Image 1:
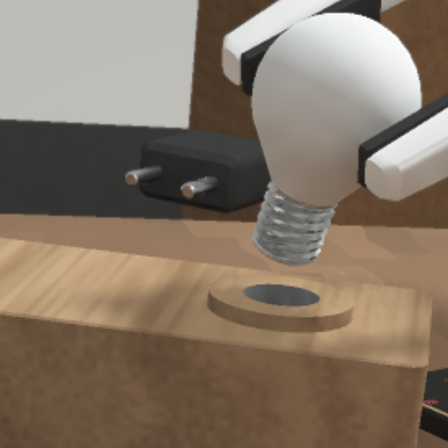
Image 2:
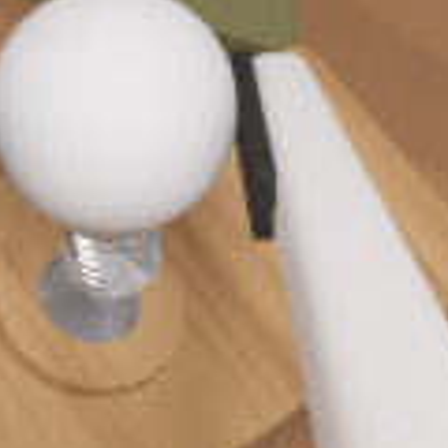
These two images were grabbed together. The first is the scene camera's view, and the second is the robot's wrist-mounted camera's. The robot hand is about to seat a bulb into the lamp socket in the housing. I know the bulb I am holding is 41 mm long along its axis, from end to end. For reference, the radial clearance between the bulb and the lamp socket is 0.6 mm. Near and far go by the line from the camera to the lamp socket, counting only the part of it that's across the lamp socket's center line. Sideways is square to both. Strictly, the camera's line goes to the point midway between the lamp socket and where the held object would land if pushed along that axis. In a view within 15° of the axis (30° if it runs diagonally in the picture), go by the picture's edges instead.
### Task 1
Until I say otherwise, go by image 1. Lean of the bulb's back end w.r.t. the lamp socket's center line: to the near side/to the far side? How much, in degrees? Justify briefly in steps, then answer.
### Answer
If it were straight, the bulb would be seen about 76° from end-on
It's seen about 62° from end-on
Its back end leans 76 - 62 = 14° to the near side, so its leading end points to the far side
Final answer: near side, 14°
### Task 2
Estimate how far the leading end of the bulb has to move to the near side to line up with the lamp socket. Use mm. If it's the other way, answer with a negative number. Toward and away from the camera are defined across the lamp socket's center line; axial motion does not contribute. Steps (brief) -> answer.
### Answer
Image 1: leading end at (284, 247), lamp socket at (281, 294)
Image 2: leading end at (112, 259), lamp socket at (89, 296)
Let g be the gap along the axis, d the offset away from image 1's camera, and s the offset to the right in image 1
s ≈ -0.4 mm
In image 1 it looks 7.9 mm out along the axis: 0.96 g + 0.27 d = 7.9
In image 2 it looks -0.1 mm across the axis (right is positive): 0.94 d - 0.34 s = -0.1
Solving: g = 8.3 mm, d = -0.3 mm
Final answer: -0.3
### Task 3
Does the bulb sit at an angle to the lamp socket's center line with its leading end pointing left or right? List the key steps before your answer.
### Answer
Leading end at (284, 247)
30 mm back along its center line: (341, 86)
If it were straight, that would be at (303, 65)
The difference has a component of 39.4 px right
At about 6.3 px/mm, that's 39.4 / 6.3 = 6.3 mm
Its back end leans asin(6.3 / 30) = 12° that way, so its leading end points left
Final answer: left
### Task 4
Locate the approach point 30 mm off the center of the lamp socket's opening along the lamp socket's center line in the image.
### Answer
(300, 117)
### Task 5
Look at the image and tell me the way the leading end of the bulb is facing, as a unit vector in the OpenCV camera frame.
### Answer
[-0.28, 0.75, 0.59]
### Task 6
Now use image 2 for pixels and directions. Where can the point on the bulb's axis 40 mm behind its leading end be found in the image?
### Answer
(112, 26)
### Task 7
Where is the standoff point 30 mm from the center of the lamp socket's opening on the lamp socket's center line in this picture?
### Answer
(176, 160)
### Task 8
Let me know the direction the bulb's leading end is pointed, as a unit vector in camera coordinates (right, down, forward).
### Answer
[0.00, 0.66, 0.75]
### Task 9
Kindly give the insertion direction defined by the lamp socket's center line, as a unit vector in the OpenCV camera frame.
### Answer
[-0.33, 0.59, 0.74]
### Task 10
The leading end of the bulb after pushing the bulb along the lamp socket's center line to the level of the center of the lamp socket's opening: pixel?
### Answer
(90, 293)
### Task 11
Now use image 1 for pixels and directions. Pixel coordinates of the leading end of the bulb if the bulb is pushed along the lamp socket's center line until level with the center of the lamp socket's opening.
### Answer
(279, 295)
